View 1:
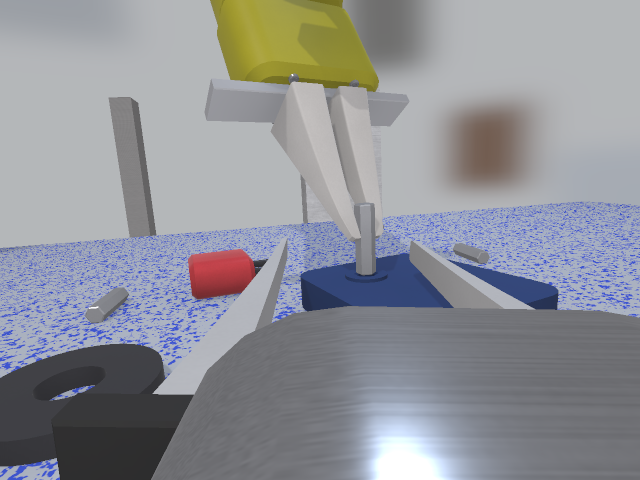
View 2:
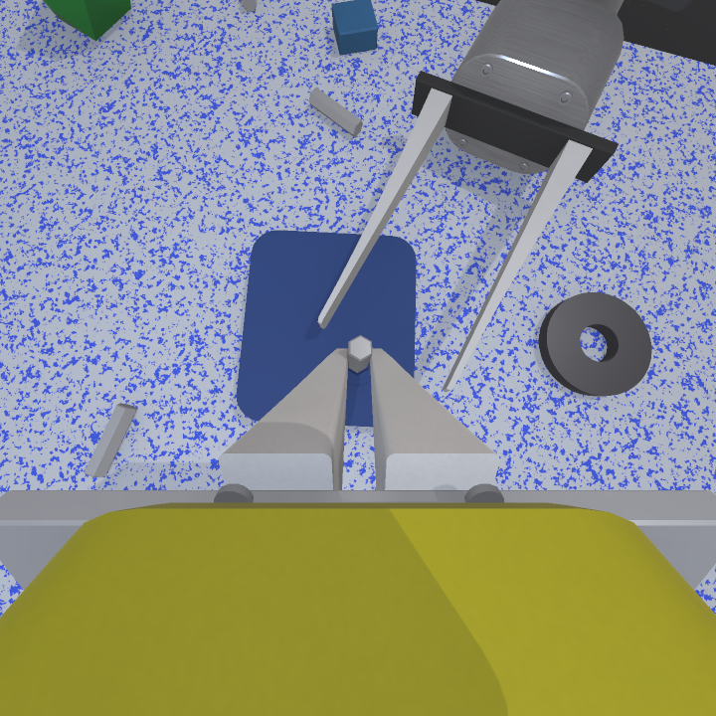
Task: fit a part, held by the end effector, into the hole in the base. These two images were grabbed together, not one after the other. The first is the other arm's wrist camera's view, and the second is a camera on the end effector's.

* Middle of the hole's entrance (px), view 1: (366,273)
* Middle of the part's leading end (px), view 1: (366,272)
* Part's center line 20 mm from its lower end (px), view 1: (365,230)
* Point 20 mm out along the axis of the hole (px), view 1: (364,230)
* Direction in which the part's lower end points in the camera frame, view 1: [0.06, 0.97, 0.24]
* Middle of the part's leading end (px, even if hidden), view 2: (357,362)
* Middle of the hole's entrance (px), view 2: (357,362)
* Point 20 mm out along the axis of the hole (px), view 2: (357,356)
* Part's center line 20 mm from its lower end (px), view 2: (359,354)
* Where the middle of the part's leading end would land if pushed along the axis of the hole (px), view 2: (357,362)
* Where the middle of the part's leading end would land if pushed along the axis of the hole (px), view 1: (366,273)
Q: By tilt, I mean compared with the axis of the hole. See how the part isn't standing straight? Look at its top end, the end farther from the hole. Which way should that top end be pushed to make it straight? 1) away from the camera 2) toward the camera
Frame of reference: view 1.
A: 1
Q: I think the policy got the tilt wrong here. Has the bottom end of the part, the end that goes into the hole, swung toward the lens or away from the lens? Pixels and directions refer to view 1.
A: away
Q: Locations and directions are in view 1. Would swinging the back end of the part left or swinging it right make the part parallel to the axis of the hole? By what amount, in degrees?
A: 0°
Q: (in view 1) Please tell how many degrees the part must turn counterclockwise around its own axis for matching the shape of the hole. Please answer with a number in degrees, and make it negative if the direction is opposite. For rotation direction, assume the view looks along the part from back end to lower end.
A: -3
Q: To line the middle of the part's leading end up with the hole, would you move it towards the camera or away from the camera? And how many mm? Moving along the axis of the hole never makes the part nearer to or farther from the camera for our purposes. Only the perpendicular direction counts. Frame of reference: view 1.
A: 0.0 mm
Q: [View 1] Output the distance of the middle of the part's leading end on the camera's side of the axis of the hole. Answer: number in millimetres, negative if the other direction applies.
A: 0.0
